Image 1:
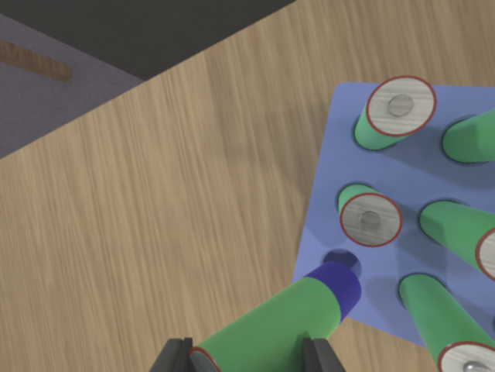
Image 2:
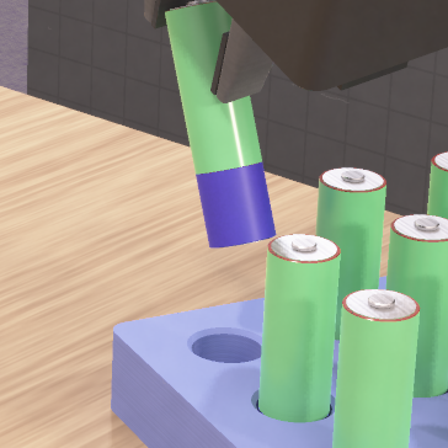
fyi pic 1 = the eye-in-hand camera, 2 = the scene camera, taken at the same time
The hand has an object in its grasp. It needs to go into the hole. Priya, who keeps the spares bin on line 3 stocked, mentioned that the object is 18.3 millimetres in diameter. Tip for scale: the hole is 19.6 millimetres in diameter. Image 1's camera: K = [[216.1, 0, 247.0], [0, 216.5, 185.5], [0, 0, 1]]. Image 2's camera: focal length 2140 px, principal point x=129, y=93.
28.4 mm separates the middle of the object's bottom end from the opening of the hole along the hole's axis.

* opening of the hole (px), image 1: x=341, y=267
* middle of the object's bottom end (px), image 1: x=338, y=283
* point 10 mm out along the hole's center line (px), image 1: x=341, y=276
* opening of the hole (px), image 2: x=227, y=344
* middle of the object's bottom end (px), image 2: x=243, y=242
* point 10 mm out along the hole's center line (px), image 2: x=229, y=311
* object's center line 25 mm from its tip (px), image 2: x=225, y=150
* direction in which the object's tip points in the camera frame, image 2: [0.19, 0.98, 0.00]
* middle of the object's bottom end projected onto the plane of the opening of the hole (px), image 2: x=238, y=337
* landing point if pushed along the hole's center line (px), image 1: x=337, y=258
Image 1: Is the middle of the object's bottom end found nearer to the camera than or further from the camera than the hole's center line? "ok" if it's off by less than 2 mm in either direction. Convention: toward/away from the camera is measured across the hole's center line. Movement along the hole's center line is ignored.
nearer
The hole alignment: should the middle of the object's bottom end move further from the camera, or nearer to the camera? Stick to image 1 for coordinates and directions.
further
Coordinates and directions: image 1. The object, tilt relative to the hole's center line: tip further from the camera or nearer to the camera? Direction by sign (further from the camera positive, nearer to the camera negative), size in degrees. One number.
2
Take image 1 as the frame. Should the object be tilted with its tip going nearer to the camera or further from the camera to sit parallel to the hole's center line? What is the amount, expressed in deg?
2° nearer
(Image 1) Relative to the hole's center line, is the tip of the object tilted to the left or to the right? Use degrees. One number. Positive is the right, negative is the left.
22
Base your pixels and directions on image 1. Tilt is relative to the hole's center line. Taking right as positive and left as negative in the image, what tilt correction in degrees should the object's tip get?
-22°
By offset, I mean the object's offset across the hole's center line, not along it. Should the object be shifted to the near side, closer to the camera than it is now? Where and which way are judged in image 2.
Yes
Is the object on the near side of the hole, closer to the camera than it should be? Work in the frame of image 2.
No
